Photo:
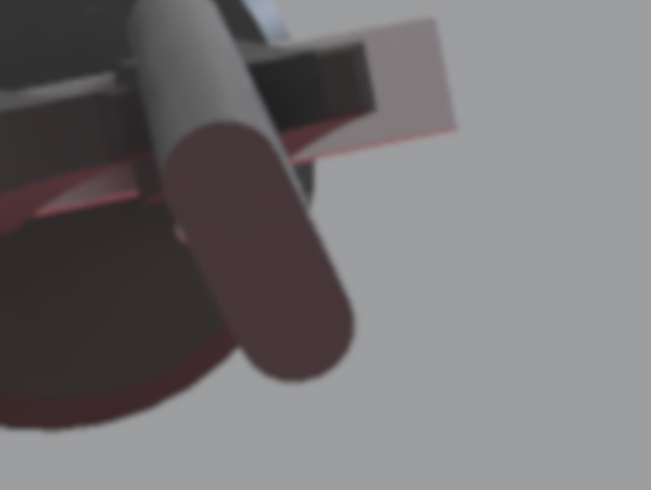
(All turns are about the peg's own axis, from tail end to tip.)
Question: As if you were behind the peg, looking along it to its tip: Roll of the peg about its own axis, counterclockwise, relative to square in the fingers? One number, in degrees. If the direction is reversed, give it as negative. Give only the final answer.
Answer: -18

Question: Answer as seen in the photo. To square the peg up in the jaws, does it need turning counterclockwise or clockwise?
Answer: clockwise

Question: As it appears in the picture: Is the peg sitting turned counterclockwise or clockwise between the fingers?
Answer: counterclockwise

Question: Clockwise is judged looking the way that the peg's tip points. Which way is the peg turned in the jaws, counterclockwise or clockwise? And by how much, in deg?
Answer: clockwise, 18 degrees
